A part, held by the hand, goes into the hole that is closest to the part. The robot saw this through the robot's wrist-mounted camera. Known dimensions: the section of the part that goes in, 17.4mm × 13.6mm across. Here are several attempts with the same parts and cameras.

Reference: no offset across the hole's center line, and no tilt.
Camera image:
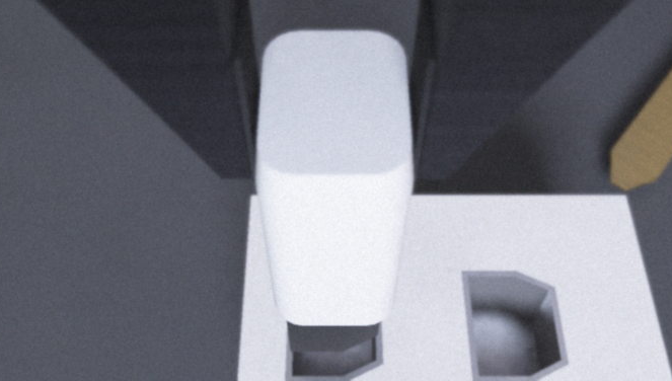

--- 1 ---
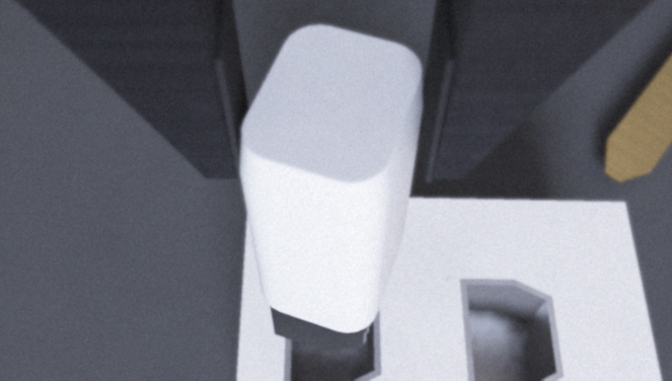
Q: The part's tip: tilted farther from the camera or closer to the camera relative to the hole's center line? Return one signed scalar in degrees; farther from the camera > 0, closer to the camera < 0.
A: -5
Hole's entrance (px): [332, 332]
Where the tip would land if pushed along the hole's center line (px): [331, 319]
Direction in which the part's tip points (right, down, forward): [0.00, 0.58, 0.81]

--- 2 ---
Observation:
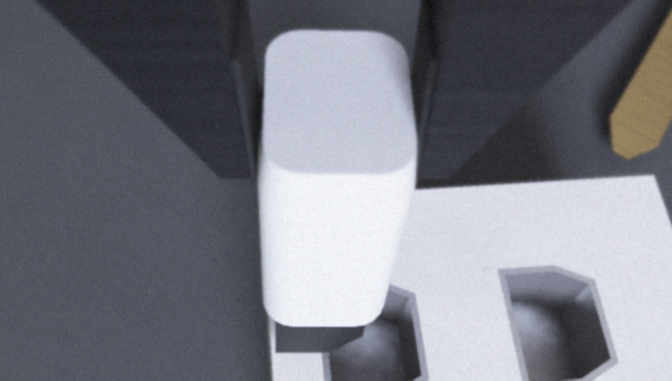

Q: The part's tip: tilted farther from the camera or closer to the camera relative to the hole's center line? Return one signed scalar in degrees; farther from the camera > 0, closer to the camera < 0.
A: -4
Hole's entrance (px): [371, 339]
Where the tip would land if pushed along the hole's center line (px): [318, 303]
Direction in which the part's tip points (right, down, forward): [-0.06, 0.59, 0.81]

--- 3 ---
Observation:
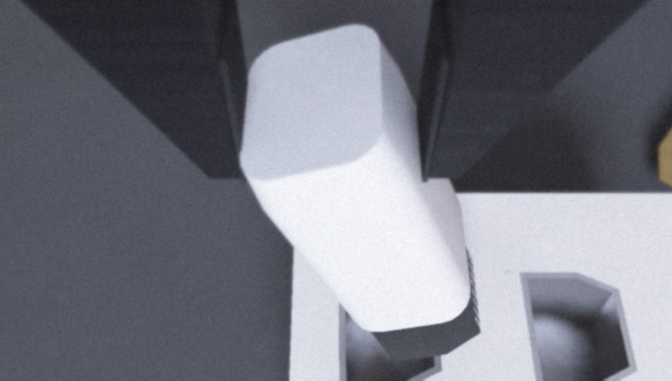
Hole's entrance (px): [388, 328]
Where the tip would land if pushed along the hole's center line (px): [429, 321]
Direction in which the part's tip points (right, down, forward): [0.35, 0.58, 0.74]

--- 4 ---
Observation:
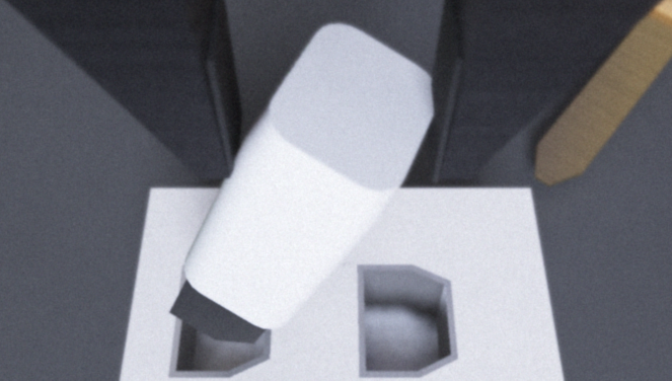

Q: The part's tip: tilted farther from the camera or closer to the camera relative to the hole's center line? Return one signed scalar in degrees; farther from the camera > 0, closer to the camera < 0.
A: 7
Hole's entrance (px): [223, 318]
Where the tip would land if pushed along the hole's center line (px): [240, 317]
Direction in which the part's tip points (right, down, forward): [-0.36, 0.54, 0.76]

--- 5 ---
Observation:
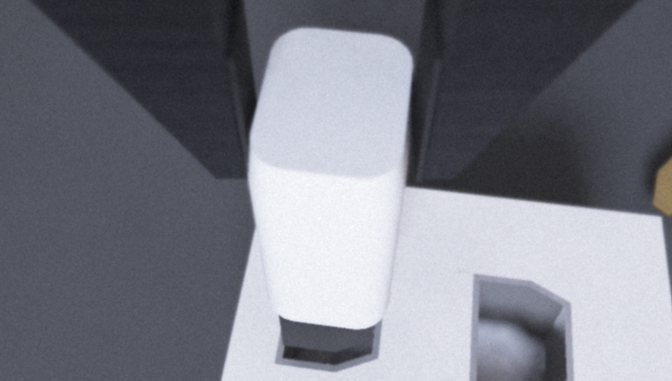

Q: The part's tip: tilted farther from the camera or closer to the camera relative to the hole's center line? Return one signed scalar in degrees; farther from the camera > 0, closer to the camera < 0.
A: 0
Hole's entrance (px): [333, 311]
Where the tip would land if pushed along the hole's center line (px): [334, 311]
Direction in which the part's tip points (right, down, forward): [0.00, 0.58, 0.81]

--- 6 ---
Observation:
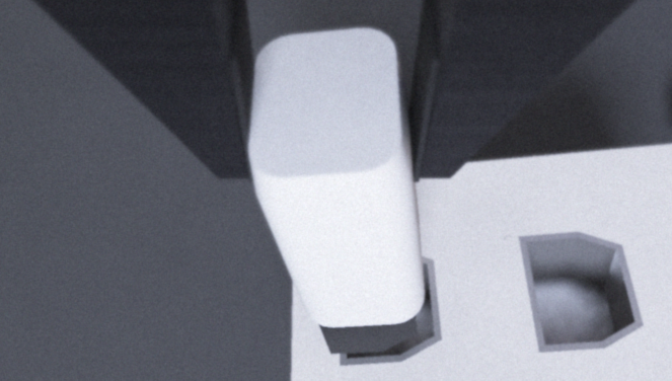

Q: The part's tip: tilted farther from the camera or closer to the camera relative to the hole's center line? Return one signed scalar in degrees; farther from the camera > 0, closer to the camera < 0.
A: 0
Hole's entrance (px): [387, 302]
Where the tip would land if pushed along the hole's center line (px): [375, 308]
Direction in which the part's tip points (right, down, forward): [0.14, 0.58, 0.80]

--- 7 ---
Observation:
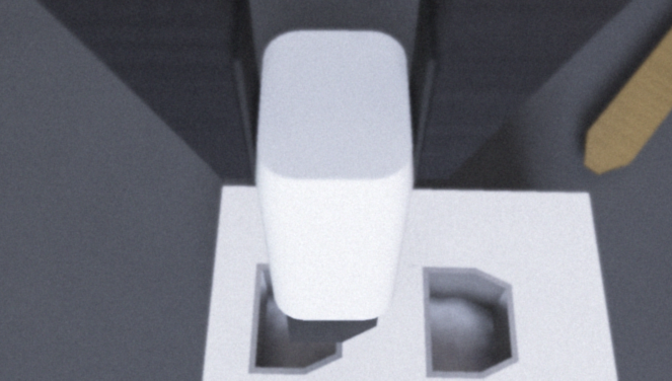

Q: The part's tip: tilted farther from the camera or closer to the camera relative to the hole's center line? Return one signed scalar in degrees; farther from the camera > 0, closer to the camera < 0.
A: -4
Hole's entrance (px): [297, 317]
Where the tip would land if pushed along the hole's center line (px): [334, 318]
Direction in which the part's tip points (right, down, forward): [0.00, 0.55, 0.83]
